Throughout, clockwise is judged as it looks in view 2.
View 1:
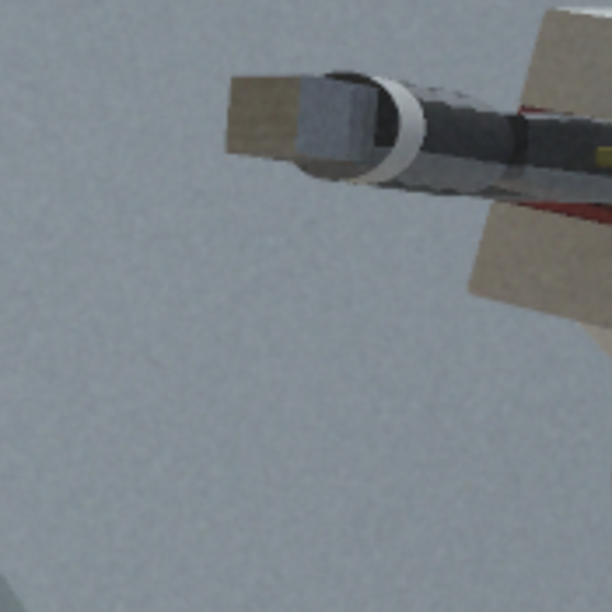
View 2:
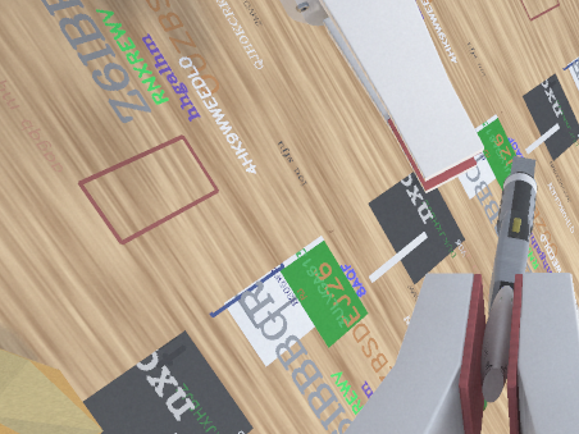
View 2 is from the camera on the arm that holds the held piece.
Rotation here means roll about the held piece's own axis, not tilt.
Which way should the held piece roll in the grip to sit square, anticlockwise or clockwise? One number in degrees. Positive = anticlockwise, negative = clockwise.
+11
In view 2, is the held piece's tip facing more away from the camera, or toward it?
away
